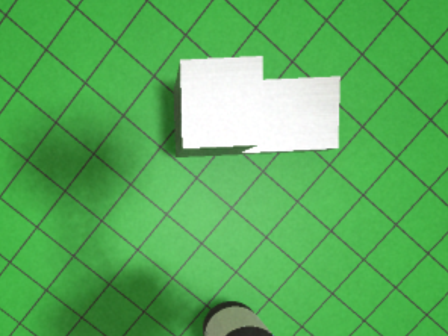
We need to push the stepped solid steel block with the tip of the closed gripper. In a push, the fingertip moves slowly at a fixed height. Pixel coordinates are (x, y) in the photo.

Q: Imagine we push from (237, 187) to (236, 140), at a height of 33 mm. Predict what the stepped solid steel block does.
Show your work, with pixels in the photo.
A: In the photo, it goes mostly up.
The center of mass is at (234, 115).
The push's line passes through the center of mass.
Pushing up, through the center of mass, slides it with almost no turn.
Answer: It slides along with almost no turn.
